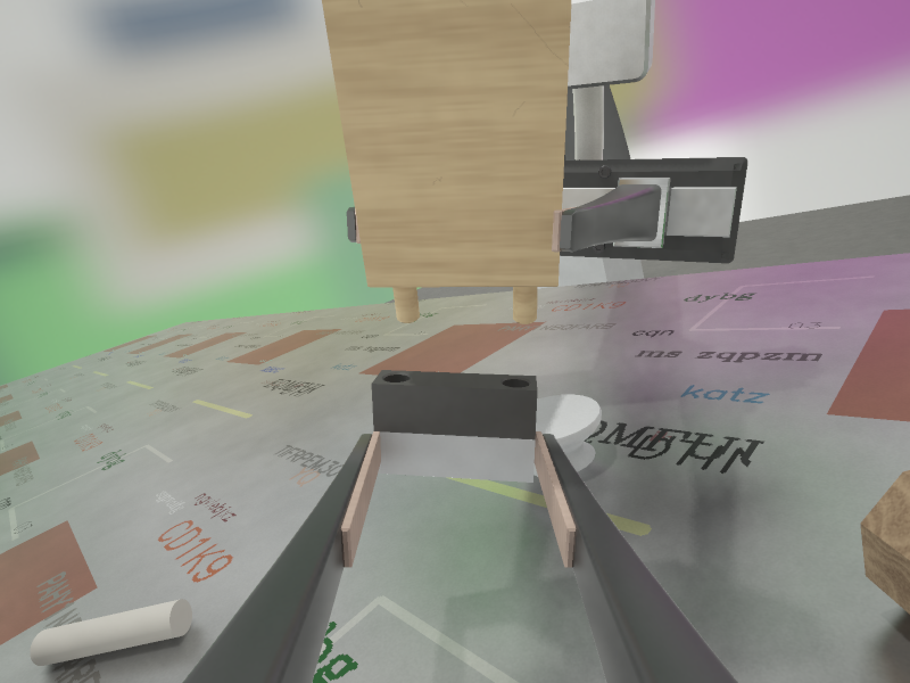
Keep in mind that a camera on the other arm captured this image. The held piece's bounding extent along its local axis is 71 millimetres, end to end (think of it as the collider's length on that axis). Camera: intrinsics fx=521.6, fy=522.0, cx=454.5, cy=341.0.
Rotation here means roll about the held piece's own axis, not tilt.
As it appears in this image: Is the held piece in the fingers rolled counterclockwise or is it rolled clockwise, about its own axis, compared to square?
counterclockwise
